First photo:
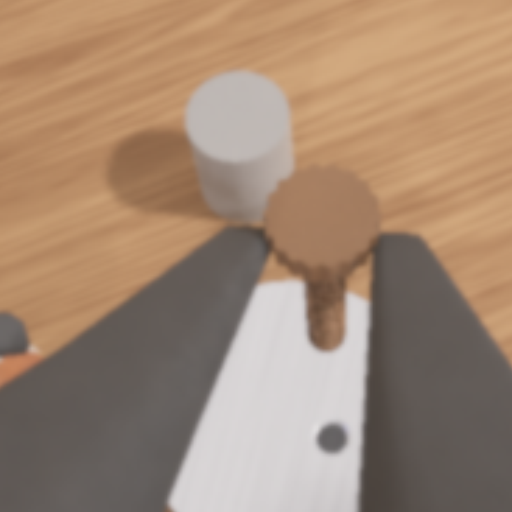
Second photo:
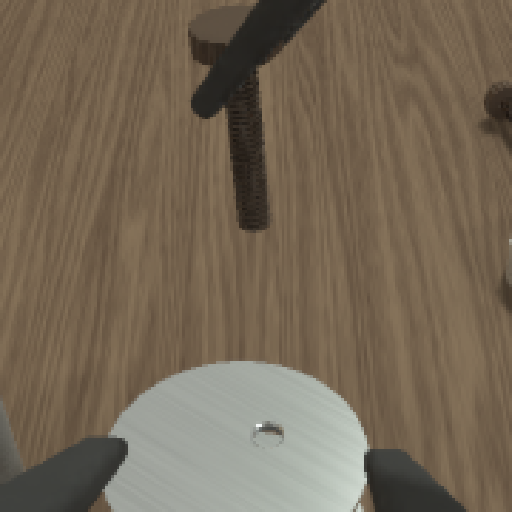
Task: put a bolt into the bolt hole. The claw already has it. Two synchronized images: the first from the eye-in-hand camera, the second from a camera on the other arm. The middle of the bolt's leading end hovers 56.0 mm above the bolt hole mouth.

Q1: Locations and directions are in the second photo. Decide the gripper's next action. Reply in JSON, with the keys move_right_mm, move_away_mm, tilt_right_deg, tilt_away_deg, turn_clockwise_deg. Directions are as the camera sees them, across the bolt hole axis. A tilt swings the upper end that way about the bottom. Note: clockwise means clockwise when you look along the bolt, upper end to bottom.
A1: {"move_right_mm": 0.2, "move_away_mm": -0.1, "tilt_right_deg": 2, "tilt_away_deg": -1, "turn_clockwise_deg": 0}
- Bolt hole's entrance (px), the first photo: (331, 436)
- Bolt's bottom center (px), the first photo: (326, 335)
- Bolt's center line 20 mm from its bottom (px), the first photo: (324, 279)
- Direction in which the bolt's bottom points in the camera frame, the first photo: [0.06, 0.44, 0.89]
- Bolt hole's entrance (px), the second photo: (267, 434)
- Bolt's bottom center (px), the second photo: (254, 223)
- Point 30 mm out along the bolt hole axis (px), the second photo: (262, 331)
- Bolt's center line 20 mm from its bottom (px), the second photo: (245, 126)
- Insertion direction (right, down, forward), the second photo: [0.08, 0.65, 0.76]
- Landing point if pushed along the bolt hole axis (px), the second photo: (266, 434)
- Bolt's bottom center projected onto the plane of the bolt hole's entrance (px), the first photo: (331, 436)
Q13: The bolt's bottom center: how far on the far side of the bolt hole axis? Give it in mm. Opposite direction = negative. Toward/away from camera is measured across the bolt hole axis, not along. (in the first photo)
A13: 0.2
